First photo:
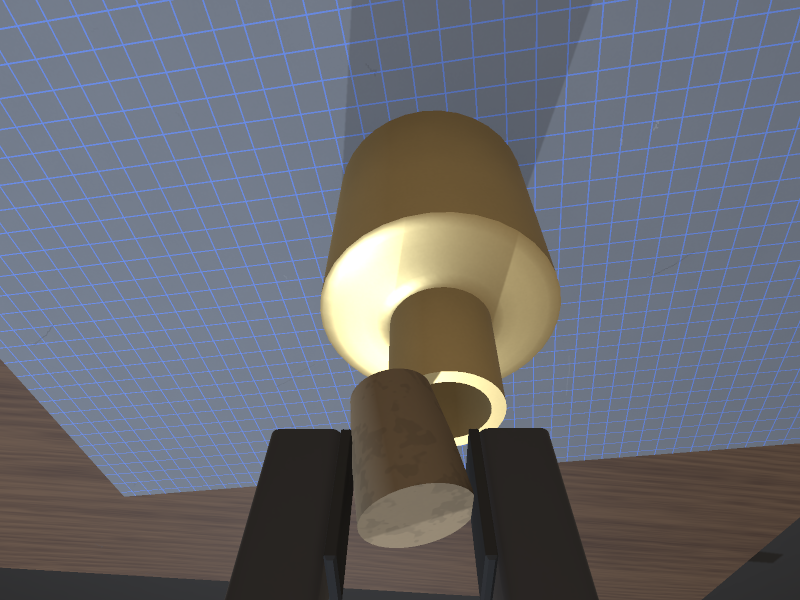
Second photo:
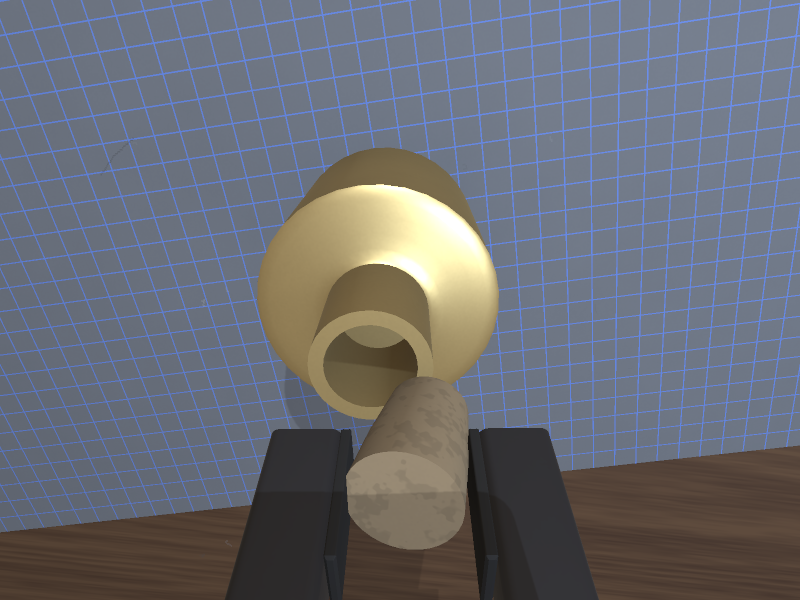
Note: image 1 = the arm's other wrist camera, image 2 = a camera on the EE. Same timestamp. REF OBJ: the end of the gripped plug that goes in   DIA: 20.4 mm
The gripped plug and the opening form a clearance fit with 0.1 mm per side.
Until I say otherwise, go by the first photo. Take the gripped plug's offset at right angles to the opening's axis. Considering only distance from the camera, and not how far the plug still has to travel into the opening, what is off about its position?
It is too close to the camera

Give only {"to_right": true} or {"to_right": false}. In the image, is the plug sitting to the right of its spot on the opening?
{"to_right": false}

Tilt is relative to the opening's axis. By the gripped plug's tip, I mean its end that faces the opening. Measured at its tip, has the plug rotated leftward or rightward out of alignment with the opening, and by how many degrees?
Leftward, 11°

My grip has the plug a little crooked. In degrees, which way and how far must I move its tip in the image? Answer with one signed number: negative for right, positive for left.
-11°

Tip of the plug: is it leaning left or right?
Left.
